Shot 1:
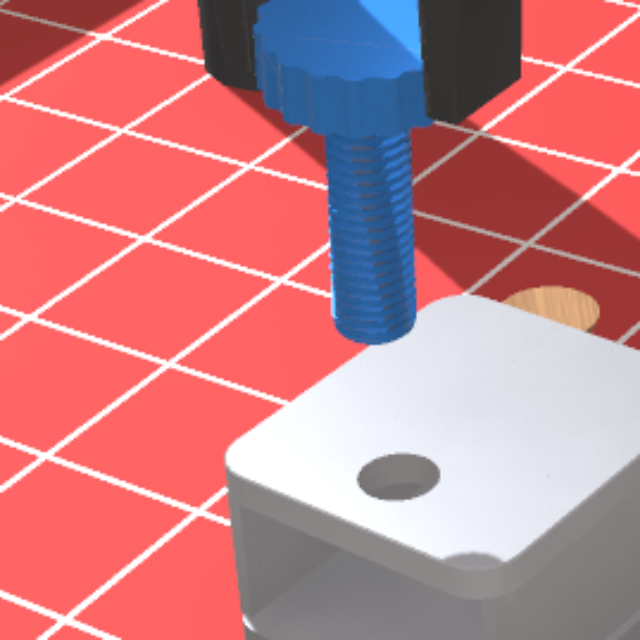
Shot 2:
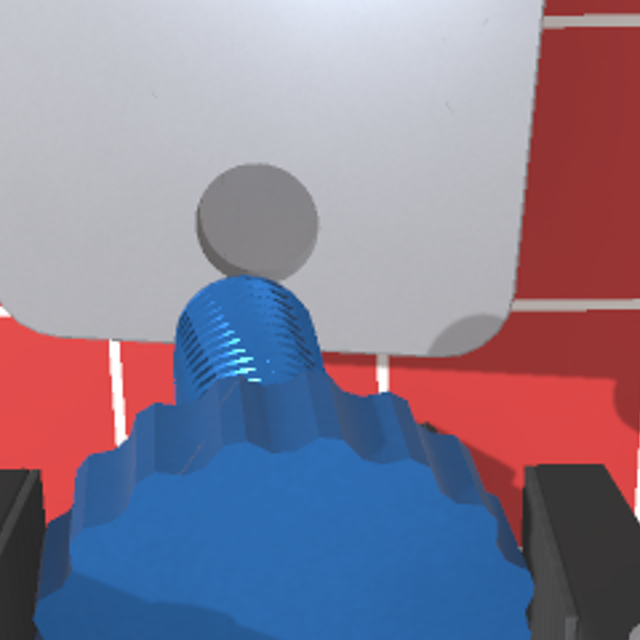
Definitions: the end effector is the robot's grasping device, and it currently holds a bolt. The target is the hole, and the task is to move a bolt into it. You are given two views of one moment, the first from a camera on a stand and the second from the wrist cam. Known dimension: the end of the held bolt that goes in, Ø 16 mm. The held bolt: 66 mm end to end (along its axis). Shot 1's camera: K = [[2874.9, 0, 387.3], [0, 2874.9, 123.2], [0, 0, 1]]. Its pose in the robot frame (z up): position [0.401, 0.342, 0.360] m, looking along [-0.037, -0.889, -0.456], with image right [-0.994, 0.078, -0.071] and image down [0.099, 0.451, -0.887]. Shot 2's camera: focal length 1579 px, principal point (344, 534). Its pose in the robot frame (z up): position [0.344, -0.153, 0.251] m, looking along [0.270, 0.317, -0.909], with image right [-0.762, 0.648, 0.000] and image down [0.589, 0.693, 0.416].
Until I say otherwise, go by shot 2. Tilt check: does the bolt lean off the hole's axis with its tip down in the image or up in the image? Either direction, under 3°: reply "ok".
Up
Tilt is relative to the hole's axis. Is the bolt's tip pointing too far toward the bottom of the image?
No
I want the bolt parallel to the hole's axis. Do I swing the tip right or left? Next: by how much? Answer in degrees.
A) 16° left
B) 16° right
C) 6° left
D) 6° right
D
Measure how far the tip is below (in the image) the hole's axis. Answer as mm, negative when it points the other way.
3.8
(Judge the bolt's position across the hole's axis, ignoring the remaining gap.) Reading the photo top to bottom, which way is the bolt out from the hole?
Toward the bottom
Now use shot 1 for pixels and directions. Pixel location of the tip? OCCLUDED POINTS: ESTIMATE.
(374, 320)
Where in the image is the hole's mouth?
(398, 476)
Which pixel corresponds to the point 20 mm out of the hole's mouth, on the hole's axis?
(391, 389)
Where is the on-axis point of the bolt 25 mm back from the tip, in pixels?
(370, 212)
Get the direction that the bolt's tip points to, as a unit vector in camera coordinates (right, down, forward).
[0.03, 0.83, 0.56]
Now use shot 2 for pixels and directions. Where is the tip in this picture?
(244, 339)
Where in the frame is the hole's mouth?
(257, 225)
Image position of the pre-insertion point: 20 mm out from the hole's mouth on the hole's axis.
(248, 264)
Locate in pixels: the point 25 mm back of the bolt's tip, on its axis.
(257, 435)
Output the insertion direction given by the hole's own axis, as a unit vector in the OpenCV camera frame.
[0.00, -0.42, 0.91]
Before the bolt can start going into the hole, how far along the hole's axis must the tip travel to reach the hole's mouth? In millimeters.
37.5 mm
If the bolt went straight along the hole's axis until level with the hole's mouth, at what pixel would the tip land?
(260, 253)
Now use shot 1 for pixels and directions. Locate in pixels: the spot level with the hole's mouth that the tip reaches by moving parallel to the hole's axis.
(388, 487)
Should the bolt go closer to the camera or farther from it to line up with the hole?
Farther
